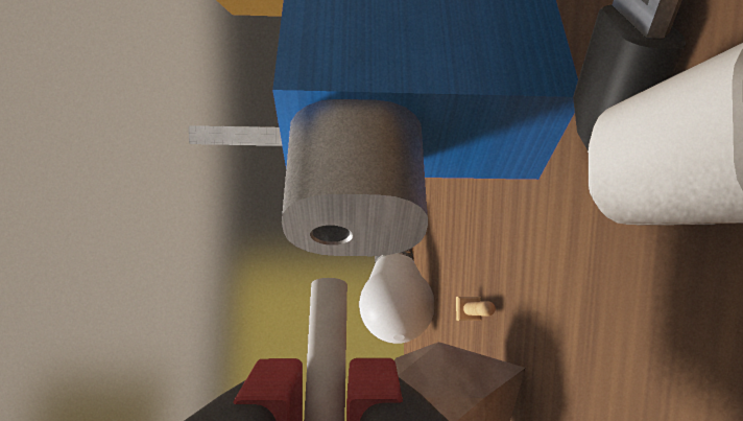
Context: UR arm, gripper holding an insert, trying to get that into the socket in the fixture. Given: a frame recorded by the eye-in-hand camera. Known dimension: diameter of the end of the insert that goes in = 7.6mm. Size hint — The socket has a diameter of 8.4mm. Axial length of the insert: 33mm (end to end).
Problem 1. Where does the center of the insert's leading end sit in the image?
(329, 284)
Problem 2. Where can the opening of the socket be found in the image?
(331, 235)
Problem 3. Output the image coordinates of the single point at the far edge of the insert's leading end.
(329, 291)
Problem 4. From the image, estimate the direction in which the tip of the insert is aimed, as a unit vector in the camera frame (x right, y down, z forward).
[-0.01, -0.86, 0.52]
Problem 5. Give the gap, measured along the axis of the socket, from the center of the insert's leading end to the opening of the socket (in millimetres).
11.9 mm
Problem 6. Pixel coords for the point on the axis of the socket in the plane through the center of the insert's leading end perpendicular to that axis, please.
(329, 285)
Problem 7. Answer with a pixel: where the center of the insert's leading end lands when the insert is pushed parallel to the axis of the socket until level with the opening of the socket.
(331, 235)
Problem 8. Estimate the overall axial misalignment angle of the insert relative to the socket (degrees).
0°
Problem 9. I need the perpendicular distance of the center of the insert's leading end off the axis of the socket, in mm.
0.1 mm
